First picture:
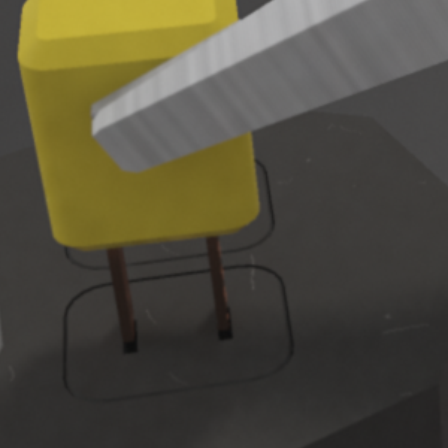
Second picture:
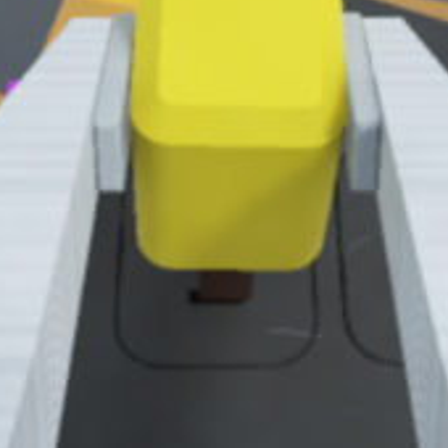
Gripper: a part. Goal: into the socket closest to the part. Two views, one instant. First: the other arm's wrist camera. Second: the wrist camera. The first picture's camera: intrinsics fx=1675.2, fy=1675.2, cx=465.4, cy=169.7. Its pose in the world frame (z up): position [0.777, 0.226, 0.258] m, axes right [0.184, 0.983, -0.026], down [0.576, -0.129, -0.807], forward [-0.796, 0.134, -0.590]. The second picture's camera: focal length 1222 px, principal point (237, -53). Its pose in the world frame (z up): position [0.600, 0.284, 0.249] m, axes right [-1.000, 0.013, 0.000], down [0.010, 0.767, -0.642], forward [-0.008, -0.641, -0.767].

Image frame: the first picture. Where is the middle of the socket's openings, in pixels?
(177, 330)
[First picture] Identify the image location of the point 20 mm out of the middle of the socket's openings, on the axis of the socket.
(157, 213)
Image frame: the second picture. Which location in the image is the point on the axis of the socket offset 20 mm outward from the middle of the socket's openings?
(213, 167)
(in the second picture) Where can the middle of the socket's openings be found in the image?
(216, 248)
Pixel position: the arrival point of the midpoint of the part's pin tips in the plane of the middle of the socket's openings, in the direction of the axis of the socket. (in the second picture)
(225, 247)
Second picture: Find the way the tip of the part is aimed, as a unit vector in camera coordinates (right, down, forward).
[-0.04, 0.63, 0.77]
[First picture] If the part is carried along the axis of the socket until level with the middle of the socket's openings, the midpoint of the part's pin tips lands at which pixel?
(176, 324)
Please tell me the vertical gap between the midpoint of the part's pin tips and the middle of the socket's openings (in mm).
0
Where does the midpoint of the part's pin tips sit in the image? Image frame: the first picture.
(176, 323)
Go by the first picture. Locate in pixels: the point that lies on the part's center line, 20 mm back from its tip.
(157, 202)
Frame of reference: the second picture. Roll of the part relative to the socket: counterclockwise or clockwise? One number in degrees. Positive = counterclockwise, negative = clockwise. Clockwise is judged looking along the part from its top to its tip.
-1
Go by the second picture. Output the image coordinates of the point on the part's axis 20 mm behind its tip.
(230, 166)
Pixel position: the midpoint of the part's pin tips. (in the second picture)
(225, 246)
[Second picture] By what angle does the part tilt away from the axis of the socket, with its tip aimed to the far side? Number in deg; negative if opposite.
1
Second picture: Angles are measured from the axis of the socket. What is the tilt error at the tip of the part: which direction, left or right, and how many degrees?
Left, 2°
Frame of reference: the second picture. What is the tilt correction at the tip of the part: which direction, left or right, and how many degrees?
Right, 2°
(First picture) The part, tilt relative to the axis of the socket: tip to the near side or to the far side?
near side
